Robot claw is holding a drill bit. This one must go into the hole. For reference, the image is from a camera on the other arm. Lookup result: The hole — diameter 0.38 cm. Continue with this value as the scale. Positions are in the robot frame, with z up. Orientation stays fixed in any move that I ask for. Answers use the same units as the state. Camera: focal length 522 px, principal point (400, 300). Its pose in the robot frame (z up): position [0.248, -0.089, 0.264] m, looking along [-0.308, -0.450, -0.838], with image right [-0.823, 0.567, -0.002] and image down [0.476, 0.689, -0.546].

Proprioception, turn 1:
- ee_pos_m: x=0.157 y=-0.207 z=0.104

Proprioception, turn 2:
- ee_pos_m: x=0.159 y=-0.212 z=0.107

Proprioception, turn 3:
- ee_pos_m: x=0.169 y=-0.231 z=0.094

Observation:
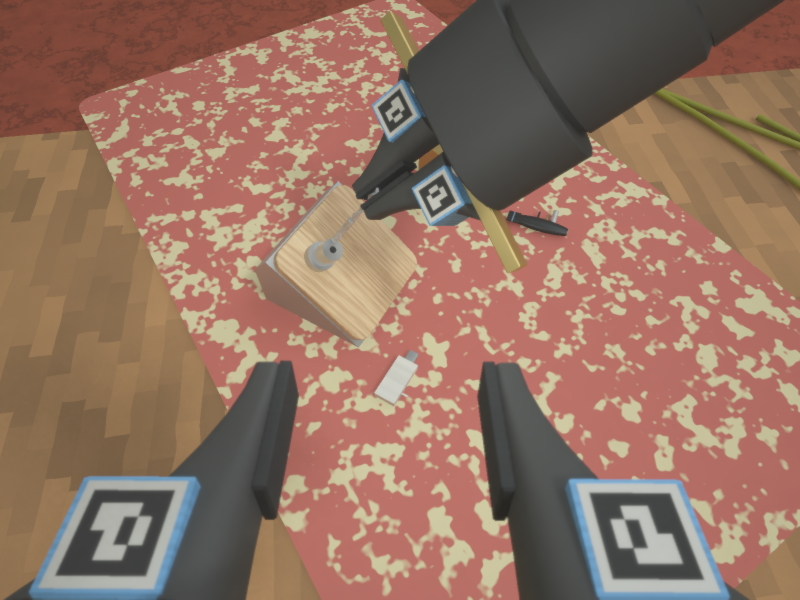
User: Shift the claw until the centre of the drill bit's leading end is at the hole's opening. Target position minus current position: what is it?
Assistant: x=0.003 y=0.002 z=-0.004
